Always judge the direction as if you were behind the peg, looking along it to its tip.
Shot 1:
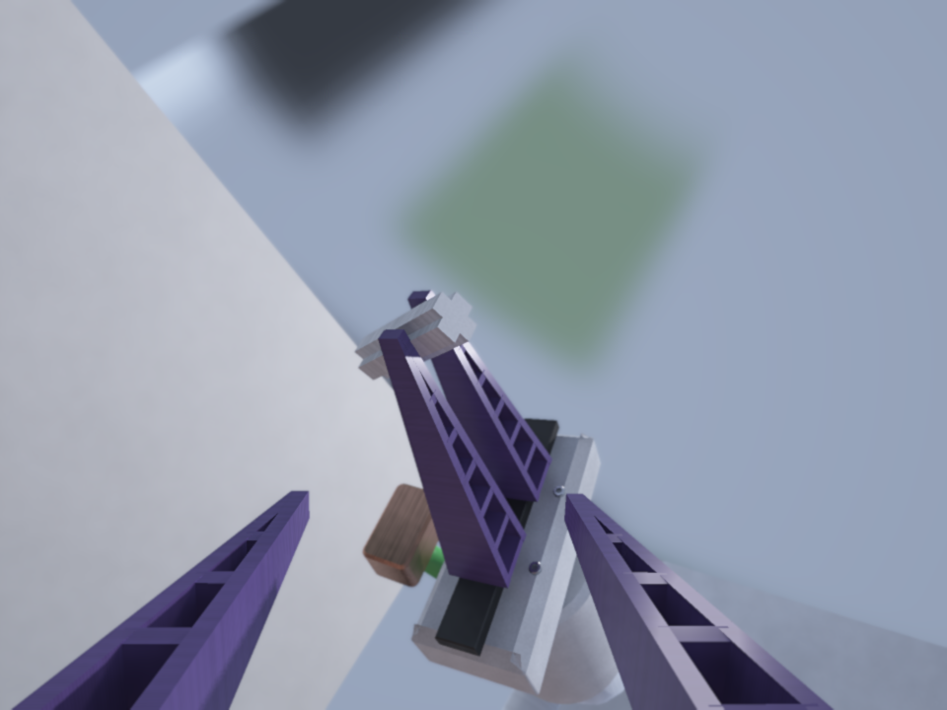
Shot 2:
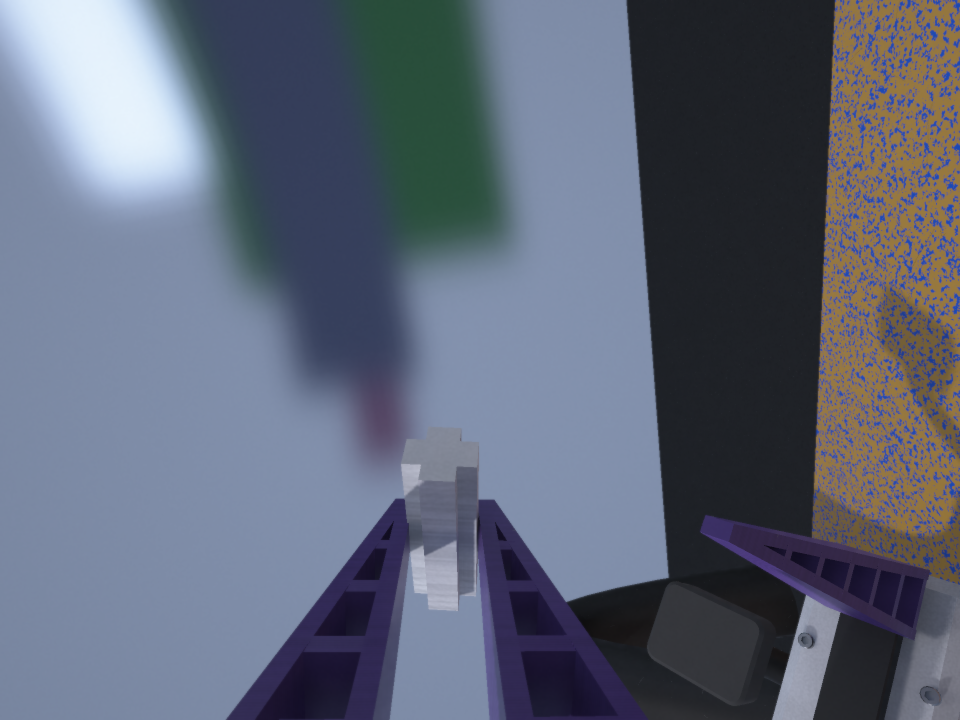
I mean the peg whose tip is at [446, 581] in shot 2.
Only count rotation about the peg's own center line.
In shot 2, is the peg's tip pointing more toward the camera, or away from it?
Away
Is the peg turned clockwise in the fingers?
Yes
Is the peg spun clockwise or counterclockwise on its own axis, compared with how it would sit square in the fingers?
Clockwise
